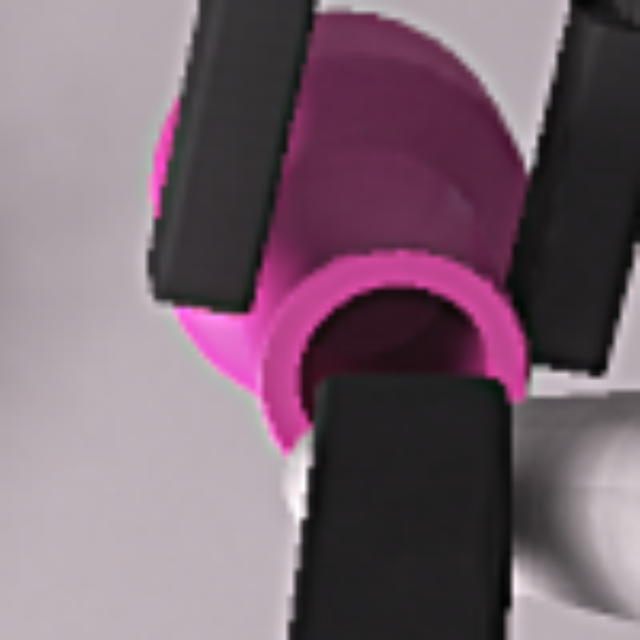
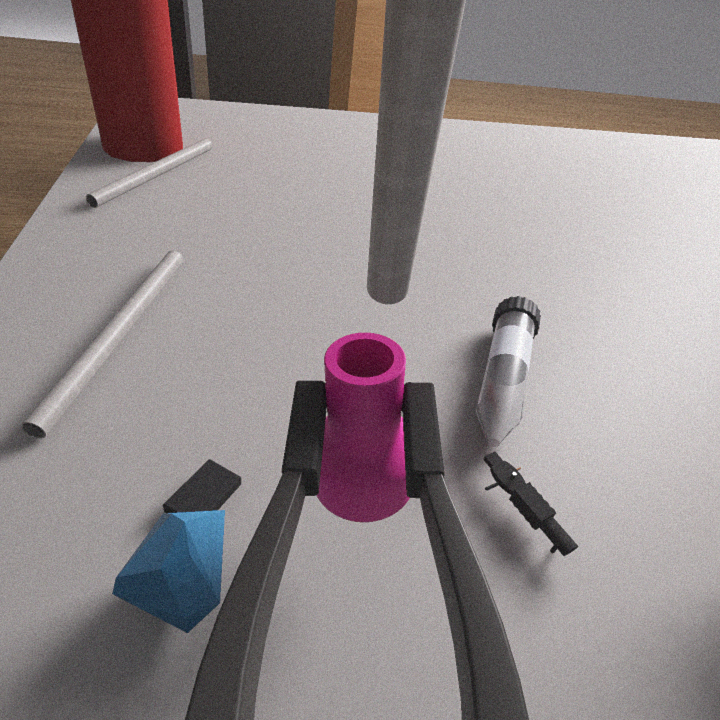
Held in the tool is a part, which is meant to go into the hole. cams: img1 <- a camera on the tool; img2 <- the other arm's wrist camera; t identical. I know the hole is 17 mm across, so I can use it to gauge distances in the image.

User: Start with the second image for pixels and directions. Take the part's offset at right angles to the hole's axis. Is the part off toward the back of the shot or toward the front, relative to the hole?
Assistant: Toward the back
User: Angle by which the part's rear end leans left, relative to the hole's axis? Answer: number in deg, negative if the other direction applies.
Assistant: -2
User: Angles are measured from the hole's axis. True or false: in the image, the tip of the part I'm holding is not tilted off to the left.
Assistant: False
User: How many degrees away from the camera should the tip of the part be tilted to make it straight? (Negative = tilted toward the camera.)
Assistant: -21°
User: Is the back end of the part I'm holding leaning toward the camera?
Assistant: Yes.
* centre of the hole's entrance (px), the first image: [395, 377]
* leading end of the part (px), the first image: [353, 480]
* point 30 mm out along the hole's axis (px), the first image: [436, 506]
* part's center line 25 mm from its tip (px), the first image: [398, 484]
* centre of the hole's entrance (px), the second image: [364, 357]
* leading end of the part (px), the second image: [387, 286]
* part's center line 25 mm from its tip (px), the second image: [396, 218]
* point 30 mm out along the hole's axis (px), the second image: [365, 267]
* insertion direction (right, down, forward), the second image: [0.00, 0.74, 0.67]
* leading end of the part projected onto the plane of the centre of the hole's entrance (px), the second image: [384, 354]
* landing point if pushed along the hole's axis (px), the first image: [327, 380]
